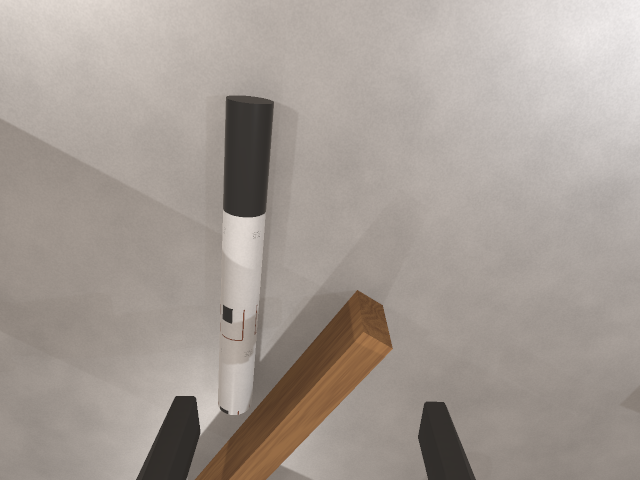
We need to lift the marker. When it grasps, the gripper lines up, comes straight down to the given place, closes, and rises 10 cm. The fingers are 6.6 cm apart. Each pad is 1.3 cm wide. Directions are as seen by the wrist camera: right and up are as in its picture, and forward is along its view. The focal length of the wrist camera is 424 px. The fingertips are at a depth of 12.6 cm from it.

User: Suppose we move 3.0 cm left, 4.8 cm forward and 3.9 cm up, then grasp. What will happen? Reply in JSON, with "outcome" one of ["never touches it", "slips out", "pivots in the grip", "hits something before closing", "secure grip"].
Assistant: {"outcome": "secure grip"}

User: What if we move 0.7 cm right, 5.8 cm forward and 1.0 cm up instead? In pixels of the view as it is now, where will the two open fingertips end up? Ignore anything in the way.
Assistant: (253, 336) and (405, 339)

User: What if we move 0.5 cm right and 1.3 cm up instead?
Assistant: (216, 371) and (438, 376)
